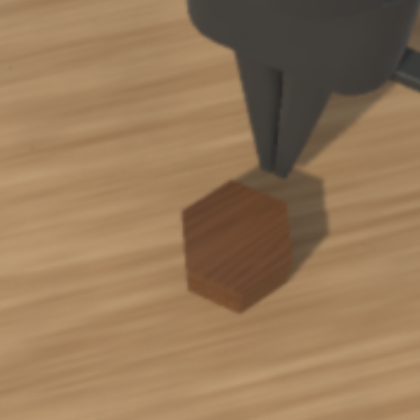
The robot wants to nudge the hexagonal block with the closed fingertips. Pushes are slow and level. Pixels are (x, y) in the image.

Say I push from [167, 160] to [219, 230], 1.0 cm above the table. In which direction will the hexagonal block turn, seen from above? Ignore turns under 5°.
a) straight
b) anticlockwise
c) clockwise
a

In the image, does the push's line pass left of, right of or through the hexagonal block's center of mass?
Through it

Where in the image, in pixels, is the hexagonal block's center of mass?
[235, 248]

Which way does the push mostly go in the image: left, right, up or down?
down
